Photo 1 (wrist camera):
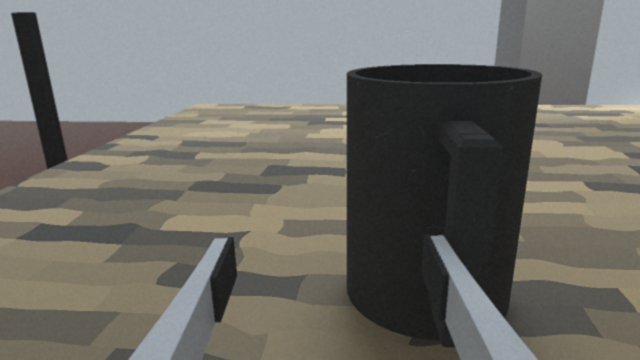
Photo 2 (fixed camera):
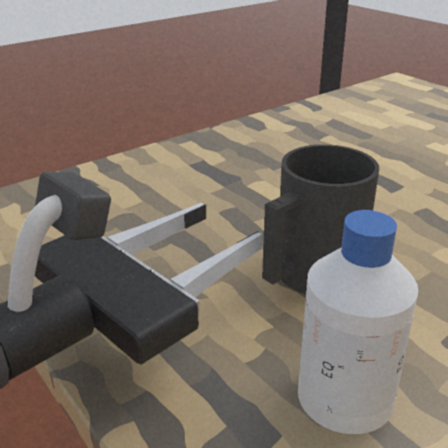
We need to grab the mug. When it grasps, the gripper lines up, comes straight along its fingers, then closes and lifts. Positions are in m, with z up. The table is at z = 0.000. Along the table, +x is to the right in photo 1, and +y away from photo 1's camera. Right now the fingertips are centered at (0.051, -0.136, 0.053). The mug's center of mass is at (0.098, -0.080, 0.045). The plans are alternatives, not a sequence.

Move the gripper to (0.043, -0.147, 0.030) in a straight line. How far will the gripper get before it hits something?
All the way

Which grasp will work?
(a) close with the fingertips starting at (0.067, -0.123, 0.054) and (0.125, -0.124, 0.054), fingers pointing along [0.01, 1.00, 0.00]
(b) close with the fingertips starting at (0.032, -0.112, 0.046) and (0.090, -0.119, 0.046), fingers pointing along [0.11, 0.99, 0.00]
(a)

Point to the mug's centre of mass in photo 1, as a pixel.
(433, 208)

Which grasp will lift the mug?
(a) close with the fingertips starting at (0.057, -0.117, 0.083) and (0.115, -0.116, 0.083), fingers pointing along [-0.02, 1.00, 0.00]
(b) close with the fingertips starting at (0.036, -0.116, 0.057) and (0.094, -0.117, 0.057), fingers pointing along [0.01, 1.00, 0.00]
(a)

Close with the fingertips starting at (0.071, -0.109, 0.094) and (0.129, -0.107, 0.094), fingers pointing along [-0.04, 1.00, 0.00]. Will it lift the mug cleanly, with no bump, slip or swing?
Yes

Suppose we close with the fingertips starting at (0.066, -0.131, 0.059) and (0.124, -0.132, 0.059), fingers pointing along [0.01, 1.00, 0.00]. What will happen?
It's held firmly, and lifts cleanly.

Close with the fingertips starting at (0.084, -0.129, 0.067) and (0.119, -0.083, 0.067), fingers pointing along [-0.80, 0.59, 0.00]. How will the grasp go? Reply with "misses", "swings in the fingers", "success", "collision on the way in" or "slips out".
collision on the way in
